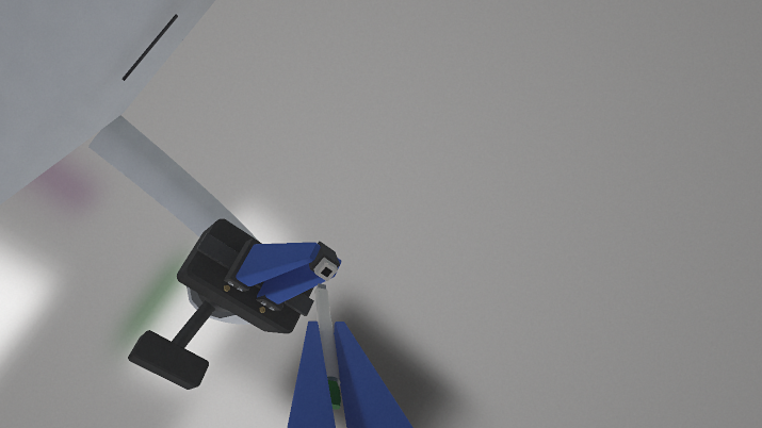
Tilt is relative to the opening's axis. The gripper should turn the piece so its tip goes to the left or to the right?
So the tip goes to the left.

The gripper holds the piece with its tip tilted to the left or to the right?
The tip is tilted to the right.

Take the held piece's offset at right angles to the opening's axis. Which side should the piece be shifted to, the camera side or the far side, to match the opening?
The camera side, 3 mm.

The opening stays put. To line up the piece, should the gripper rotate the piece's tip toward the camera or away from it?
Rotate the tip 3° away from the camera.

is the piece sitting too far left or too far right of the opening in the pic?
too far left

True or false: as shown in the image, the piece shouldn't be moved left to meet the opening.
True
